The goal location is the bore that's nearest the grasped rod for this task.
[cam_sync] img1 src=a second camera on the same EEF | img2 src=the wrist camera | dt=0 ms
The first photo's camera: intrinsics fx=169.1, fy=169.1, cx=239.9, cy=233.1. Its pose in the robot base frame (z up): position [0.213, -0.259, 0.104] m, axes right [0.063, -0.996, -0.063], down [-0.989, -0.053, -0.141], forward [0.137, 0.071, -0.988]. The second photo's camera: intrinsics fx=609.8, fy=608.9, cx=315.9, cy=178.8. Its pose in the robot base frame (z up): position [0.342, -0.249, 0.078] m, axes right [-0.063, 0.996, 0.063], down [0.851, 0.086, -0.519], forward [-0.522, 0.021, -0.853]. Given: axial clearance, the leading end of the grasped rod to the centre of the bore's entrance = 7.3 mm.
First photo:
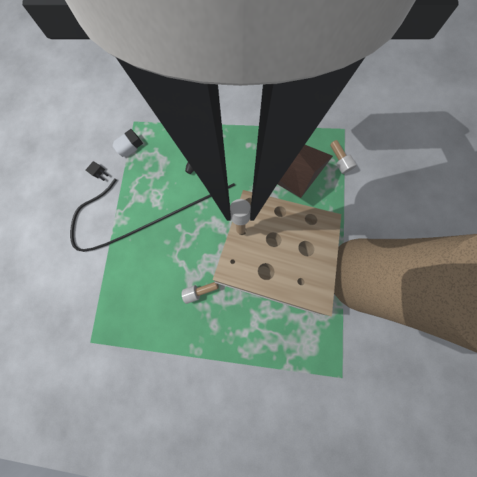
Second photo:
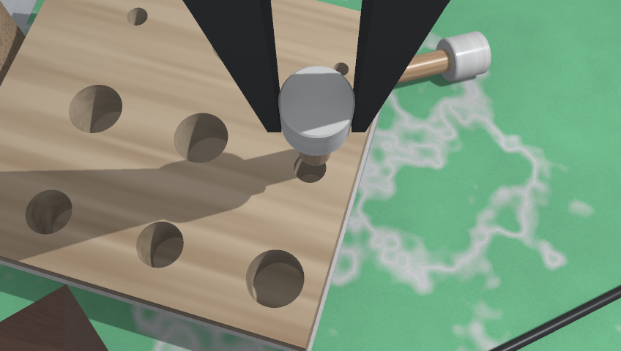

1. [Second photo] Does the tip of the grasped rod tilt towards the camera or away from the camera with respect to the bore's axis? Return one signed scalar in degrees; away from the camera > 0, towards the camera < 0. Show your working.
If it were straight, the grasped rod would be seen about 22° from end-on
It's seen about 16° from end-on
Its rear end leans 22 - 16 = 6° towards the camera, so its tip points away from the camera
Answer: 6

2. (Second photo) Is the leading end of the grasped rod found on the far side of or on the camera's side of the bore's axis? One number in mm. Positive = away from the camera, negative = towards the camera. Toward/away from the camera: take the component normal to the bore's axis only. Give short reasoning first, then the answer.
The second photo: tip at (314, 151), bore at (310, 167)
The first photo: tip at (240, 230), bore at (242, 230)
Let g be the gap along the axis, d the offset away from the second photo's camera, and s the offset to the right in the second photo
s ≈ 1.5 mm
In the second photo it looks 4.6 mm out along the axis: 0.34 g + 0.94 d - 0.01 s = 4.6
In the first photo it looks 0.5 mm out along the axis: 0.36 g - 0.93 d - 0.04 s = 0.5
Solving: g = 7.4 mm, d = 2.2 mm
Answer: 2.2

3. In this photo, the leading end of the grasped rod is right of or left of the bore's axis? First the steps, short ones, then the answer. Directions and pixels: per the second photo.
Tip at (314, 151), bore at (310, 167)
Gap along the axis ≈ 7.3 mm
Pushed straight in, it lands at (315, 160)
Its miss has a component of 5.1 px right
Scale that way ≈ 3.27 px/mm
Offset = 5.1 / 3.27 = 1.6 mm
Answer: Right
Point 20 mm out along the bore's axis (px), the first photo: (242, 223)
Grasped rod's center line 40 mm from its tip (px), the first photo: (240, 208)
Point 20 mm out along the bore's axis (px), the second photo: (309, 142)
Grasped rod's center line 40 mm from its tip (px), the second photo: (316, 104)
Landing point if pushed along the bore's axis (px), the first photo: (240, 232)

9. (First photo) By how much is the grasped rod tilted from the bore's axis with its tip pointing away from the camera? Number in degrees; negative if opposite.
-6

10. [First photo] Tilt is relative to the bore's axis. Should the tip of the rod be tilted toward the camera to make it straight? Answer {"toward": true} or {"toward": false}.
{"toward": false}
